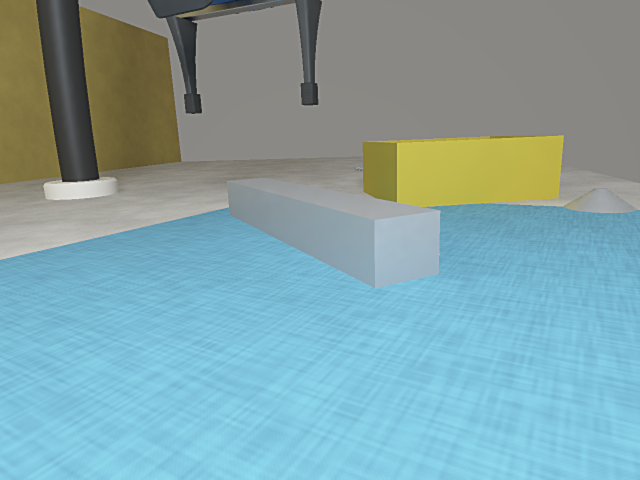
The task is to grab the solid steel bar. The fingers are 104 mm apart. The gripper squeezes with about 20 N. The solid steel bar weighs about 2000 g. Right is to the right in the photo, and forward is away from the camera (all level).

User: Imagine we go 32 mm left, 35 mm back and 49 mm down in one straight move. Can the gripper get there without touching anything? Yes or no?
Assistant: Yes
